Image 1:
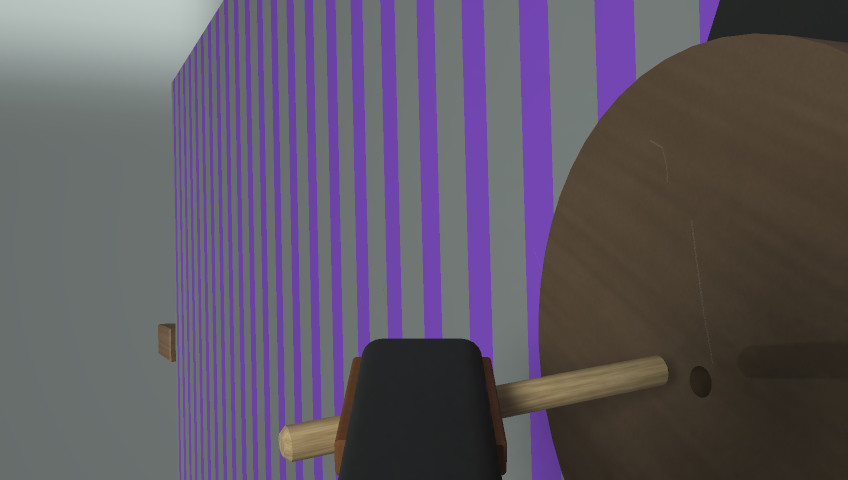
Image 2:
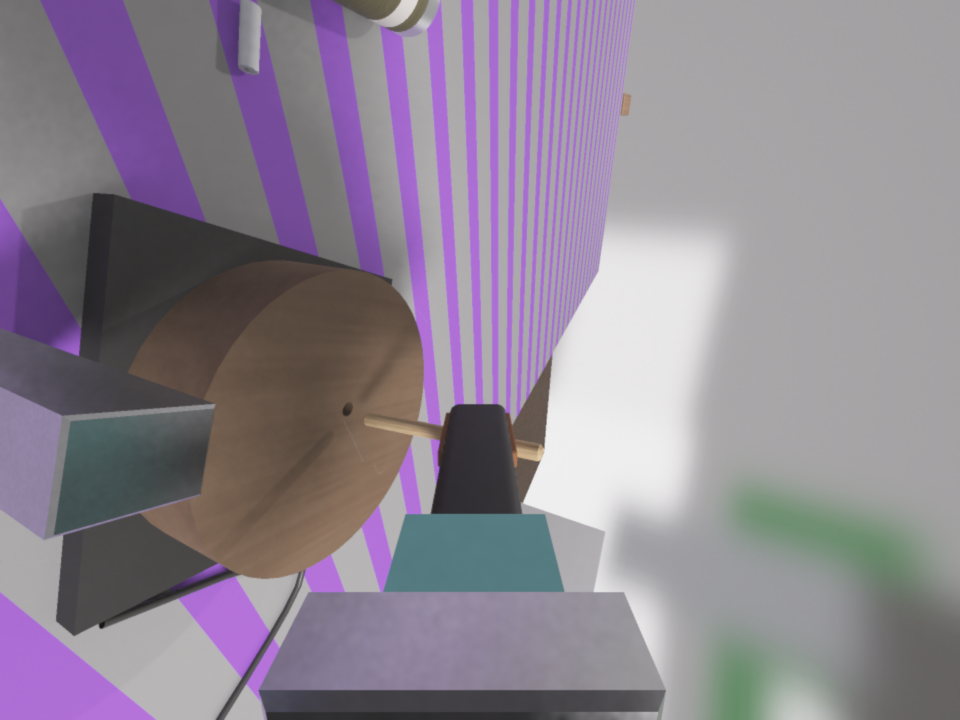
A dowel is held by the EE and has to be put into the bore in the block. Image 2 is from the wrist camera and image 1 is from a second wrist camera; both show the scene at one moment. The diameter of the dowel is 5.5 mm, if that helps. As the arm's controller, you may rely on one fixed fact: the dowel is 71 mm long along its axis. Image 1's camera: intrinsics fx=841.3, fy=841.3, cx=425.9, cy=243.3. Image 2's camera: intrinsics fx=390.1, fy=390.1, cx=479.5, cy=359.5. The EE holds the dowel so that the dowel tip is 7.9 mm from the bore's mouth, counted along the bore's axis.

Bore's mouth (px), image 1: (700, 381)
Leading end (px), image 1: (662, 369)
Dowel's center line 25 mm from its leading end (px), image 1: (545, 392)
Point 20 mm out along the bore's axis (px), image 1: (612, 390)
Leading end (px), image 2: (366, 418)
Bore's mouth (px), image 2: (347, 409)
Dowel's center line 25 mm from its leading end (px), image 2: (420, 429)
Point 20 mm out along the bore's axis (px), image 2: (389, 421)
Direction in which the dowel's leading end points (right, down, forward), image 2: [-0.92, -0.10, 0.39]
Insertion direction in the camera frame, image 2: [-0.91, -0.19, 0.36]
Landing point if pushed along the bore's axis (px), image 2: (350, 413)
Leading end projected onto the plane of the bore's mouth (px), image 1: (696, 366)
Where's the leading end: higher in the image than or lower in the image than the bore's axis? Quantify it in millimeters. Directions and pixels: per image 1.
Higher, 2.9 mm
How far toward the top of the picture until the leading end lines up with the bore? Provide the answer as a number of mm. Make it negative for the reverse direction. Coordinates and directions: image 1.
-2.9
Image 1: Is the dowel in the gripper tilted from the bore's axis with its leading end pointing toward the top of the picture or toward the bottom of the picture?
Up
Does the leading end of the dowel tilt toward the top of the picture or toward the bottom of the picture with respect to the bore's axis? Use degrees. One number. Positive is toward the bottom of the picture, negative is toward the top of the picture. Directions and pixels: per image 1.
-5
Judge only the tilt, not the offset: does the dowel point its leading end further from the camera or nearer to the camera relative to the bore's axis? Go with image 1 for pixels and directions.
Nearer
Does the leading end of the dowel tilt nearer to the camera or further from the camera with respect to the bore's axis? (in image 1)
Nearer
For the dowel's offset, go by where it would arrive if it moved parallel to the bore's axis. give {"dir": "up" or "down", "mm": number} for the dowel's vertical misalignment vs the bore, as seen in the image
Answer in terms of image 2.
{"dir": "down", "mm": 1.2}
